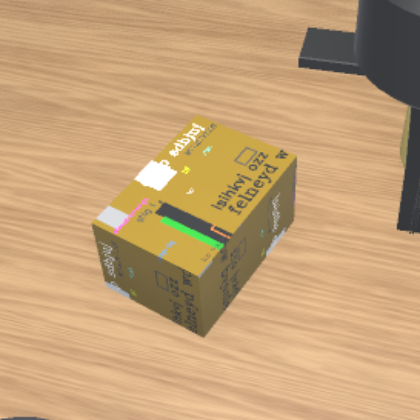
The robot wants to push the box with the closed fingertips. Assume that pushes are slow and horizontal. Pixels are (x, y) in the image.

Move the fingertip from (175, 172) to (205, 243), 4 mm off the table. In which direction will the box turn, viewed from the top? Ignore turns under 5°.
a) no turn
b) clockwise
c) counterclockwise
b
